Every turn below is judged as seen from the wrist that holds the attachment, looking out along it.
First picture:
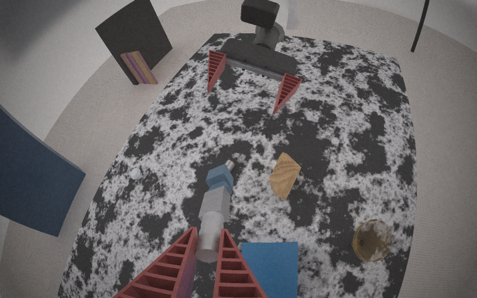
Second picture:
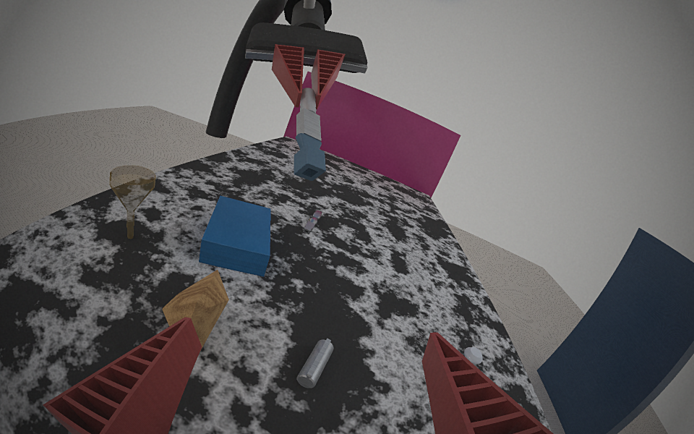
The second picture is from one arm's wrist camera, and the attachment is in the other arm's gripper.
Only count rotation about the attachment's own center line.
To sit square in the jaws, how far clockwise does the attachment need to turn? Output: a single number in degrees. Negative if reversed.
+27
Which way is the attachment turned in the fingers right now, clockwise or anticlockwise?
Anticlockwise
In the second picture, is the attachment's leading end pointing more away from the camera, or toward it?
Toward
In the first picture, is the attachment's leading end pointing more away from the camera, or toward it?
Away
